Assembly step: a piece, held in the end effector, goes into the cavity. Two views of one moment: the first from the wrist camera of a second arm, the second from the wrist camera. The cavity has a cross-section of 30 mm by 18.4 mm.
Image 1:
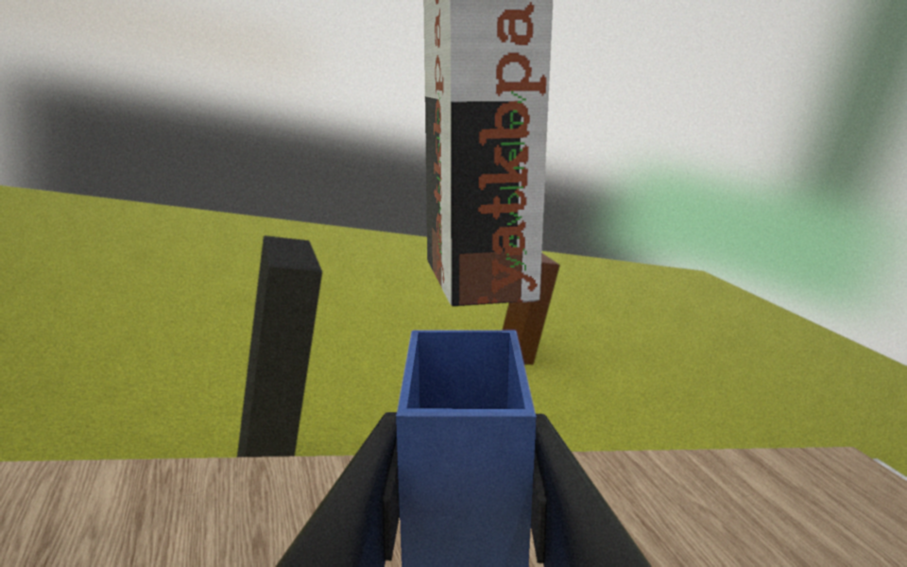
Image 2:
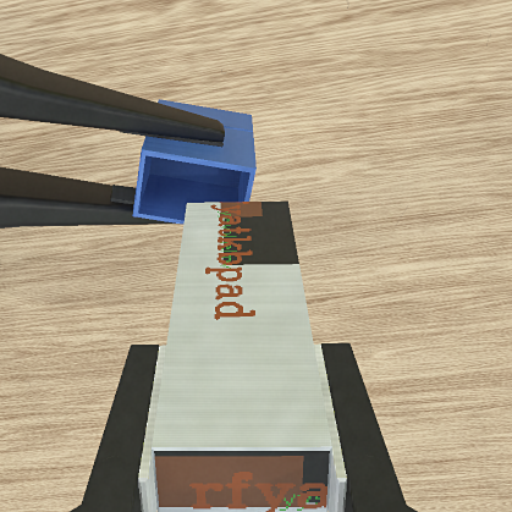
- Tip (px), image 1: [477, 280]
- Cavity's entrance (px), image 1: [464, 365]
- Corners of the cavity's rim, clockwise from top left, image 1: [418, 332], [509, 332], [525, 409], [406, 408]
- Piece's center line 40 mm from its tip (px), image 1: [480, 59]
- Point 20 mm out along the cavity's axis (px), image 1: [465, 257]
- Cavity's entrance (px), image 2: [193, 193]
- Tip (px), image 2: [237, 227]
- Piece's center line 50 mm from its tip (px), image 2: [239, 338]
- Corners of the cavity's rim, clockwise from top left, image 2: [145, 155], [250, 172], [238, 229], [137, 213]
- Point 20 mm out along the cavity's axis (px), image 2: [189, 225]
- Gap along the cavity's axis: 0.0116 m
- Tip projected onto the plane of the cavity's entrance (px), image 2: [237, 208]
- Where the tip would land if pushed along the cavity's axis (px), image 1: [477, 335]

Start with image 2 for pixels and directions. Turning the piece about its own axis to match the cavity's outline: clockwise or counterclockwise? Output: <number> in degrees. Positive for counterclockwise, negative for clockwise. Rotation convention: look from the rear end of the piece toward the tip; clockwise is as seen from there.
-11

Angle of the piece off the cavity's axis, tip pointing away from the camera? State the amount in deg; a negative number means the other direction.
0

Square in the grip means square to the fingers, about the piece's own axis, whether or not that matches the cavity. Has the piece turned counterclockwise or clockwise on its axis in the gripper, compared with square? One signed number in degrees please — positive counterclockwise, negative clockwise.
0

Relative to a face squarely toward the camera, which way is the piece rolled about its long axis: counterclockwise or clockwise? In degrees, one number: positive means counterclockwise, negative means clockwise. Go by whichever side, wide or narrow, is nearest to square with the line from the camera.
0

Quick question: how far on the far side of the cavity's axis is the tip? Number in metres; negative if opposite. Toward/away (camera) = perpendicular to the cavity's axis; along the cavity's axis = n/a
+0.0042

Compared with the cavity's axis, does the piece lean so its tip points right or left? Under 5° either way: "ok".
ok
